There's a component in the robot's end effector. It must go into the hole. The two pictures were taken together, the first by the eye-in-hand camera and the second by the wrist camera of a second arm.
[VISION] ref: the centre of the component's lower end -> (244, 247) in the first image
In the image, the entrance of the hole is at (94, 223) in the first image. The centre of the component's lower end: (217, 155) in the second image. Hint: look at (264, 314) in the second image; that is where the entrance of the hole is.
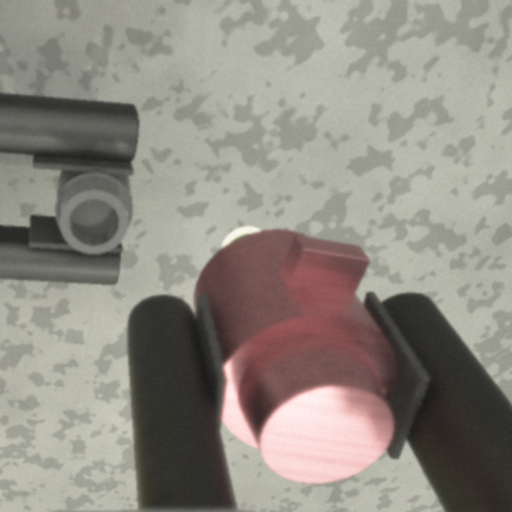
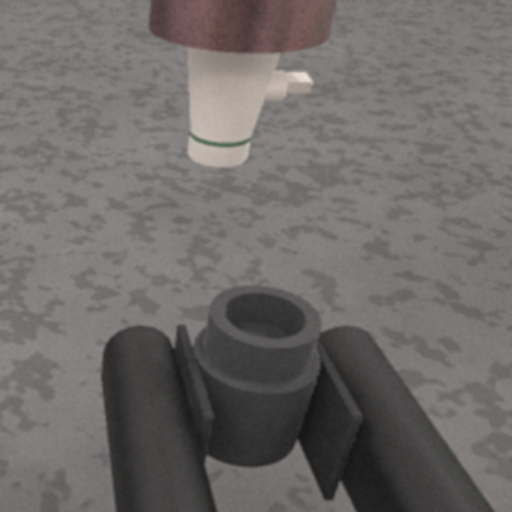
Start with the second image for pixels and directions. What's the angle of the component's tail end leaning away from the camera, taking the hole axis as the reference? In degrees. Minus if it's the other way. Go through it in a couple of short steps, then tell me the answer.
Leading end at (217, 155)
20 mm back along its center line: (235, 36)
If it were straight, that would be at (235, 36)
The difference has a component of 0.0 px farther from the camera
At about 1.66 px/mm, that's 0.0 / 1.66 = 0.0 mm
Its tail end leans asin(0.0 / 20) = 0° that way
=> 0
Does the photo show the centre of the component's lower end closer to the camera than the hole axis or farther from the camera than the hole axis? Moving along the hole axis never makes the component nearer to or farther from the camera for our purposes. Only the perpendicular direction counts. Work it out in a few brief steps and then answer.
The second image: leading end at (217, 155), hole at (264, 314)
The first image: leading end at (244, 247), hole at (94, 223)
Let g be the gap along the axis, d the offset away from the second image's camera, and s the offset to the right in the second image
s ≈ -12.3 mm
In the second image it looks 26.1 mm out along the axis: 0.84 g + 0.55 d + 0.04 s = 26.1
In the first image it looks 34.0 mm across the axis (right is positive): 0.92 d - 0.39 s = 34.0
Solving: g = 10.9 mm, d = 31.7 mm
=> farther
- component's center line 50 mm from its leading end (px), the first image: (303, 384)
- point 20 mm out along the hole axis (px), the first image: (94, 261)
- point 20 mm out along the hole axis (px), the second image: (294, 191)
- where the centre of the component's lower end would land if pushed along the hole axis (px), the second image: (208, 211)
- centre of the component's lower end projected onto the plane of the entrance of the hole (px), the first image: (235, 227)
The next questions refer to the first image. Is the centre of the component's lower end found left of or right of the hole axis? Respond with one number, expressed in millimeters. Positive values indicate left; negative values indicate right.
-32.6
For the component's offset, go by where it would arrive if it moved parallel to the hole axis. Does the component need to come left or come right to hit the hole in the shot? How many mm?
Left, 32.6 mm
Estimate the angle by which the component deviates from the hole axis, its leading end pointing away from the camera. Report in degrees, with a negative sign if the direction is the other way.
0
